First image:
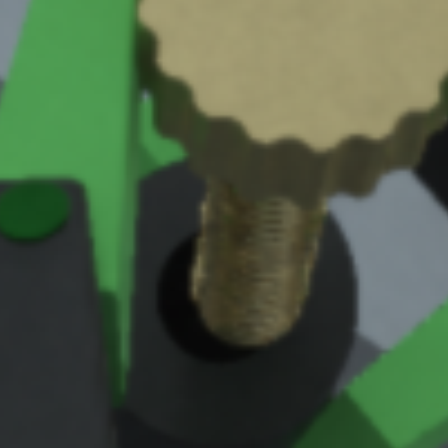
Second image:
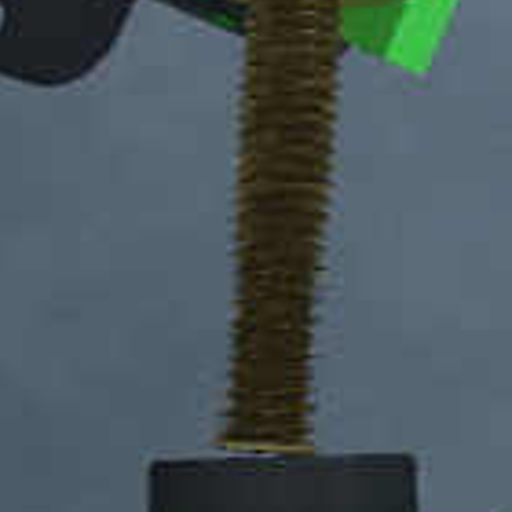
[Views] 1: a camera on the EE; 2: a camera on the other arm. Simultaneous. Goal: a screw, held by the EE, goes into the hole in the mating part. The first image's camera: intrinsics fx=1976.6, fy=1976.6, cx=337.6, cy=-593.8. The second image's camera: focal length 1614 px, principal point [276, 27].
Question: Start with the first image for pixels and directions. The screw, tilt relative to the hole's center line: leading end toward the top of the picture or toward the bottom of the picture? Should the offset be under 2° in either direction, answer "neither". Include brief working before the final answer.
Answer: Leading end at [249, 290]
30 mm back along its center line: [279, 135]
If it were straight, that would be at [280, 185]
The difference has a component of 50.5 px toward the top of the picture
At about 13.21 px/mm, that's 50.5 / 13.21 = 3.8 mm
Its back end leans asin(3.8 / 30) = 7° that way, so its leading end points toward the bottom of the picture
So: down
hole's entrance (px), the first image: [220, 294]
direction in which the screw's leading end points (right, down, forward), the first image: [-0.11, 0.71, 0.69]
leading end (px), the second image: [265, 450]
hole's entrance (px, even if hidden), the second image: [281, 458]
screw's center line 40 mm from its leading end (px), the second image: [293, 25]
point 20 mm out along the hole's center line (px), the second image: [275, 243]
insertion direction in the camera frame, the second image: [0.03, 0.96, -0.27]
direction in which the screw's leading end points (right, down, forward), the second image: [-0.07, 0.98, -0.19]
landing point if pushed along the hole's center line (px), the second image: [265, 458]
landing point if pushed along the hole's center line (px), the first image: [248, 292]
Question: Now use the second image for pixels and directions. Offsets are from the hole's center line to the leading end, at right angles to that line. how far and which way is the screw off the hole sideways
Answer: 1.5 mm left
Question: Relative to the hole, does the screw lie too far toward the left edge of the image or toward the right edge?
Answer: It lies too far toward the left edge.
